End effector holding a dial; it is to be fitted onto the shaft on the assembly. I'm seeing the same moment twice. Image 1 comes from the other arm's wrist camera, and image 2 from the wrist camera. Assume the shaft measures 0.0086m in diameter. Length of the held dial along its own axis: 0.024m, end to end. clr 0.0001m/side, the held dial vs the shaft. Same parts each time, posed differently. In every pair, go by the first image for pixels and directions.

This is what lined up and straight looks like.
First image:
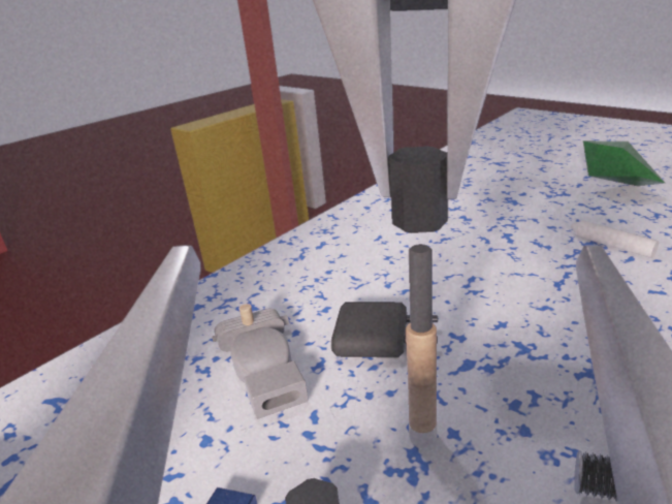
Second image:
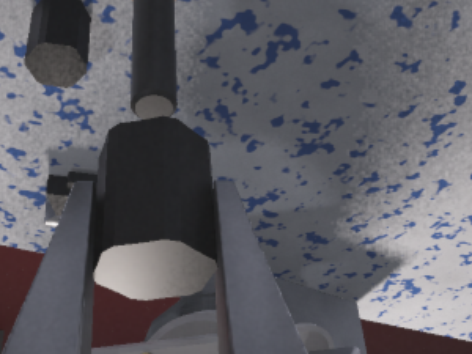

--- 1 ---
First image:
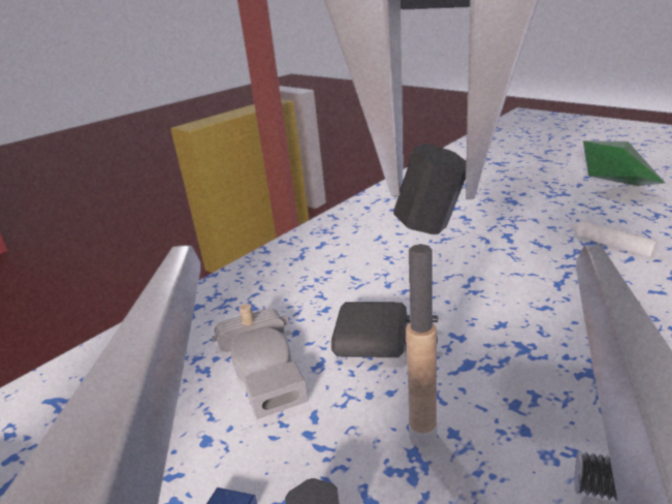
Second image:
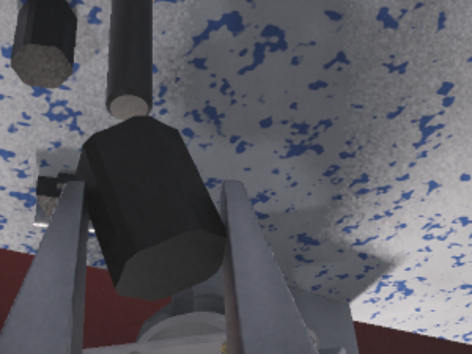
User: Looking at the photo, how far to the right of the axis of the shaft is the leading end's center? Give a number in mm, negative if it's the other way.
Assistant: 0

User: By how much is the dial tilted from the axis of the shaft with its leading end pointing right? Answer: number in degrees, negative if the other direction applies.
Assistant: -18.7

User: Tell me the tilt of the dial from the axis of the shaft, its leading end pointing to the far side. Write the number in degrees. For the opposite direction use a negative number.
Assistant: 2.7

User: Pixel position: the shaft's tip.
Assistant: (420, 248)

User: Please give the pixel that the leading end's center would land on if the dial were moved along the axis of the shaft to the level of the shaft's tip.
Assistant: (420, 248)

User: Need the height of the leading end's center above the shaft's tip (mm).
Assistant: 11 mm

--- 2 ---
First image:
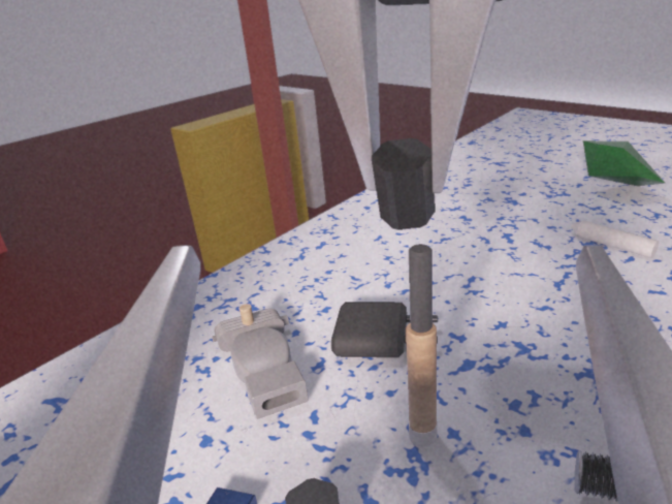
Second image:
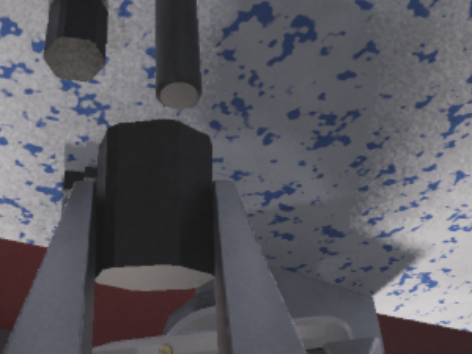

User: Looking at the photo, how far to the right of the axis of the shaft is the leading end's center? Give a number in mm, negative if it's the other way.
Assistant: -4

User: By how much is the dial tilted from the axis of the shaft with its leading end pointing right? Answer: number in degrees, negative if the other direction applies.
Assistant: 3.3

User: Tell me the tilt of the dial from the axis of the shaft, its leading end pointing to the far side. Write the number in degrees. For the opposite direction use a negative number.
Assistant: 15.4

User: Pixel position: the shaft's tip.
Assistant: (420, 248)

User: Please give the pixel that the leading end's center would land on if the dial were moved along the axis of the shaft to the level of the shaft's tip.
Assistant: (408, 245)

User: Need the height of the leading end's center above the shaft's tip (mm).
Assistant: 13 mm

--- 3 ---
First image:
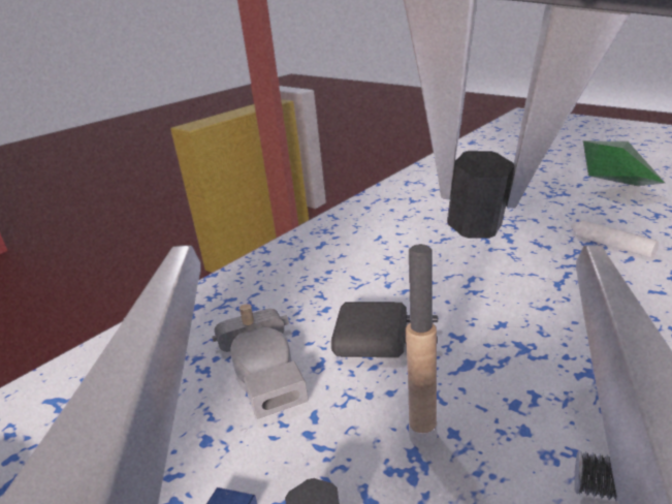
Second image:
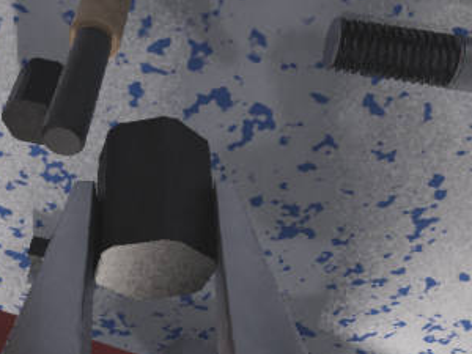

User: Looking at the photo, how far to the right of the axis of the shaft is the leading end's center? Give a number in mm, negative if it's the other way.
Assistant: 19

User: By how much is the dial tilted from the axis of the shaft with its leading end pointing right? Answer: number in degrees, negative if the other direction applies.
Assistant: -5.7

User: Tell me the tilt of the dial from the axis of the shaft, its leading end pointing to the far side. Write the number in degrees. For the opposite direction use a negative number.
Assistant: 9.3

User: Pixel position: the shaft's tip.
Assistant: (420, 248)

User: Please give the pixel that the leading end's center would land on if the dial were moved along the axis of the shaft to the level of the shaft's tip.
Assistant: (473, 243)

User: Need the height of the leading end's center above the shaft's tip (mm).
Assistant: 8 mm

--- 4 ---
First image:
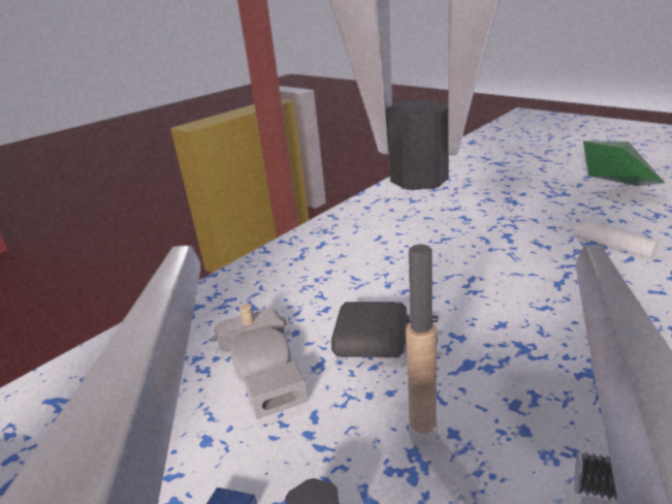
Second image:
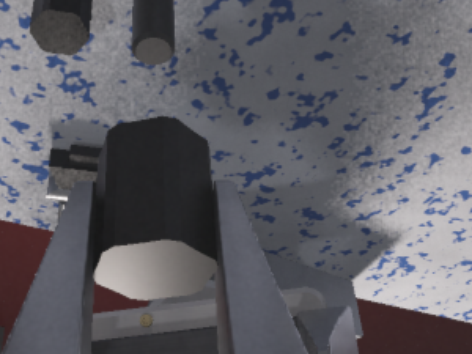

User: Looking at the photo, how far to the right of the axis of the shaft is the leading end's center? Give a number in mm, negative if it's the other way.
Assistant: 0

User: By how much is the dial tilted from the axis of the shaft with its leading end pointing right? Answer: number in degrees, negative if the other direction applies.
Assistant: -0.3

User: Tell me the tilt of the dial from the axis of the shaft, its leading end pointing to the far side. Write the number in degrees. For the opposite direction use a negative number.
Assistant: 0.1

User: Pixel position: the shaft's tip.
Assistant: (420, 248)

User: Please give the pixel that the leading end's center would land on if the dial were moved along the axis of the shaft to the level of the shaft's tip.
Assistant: (420, 248)

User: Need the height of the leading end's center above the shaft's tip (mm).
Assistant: 25 mm
